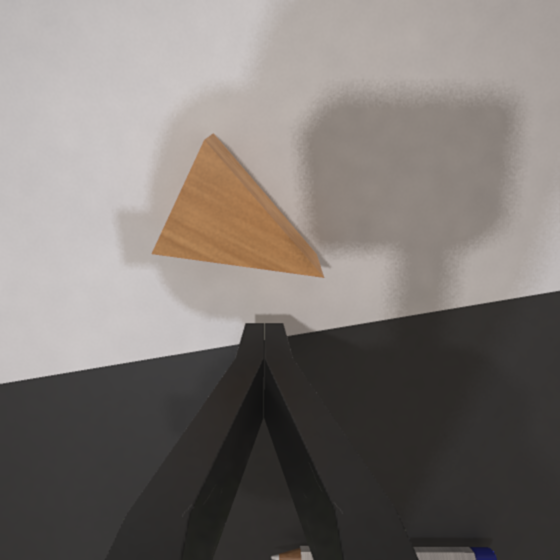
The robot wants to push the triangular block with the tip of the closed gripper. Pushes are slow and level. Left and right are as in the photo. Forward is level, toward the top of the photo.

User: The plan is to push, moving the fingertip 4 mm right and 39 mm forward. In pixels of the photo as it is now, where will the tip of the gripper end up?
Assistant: [276, 243]

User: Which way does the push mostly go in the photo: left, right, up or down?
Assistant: up

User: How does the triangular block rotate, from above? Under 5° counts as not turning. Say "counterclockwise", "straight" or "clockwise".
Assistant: counterclockwise
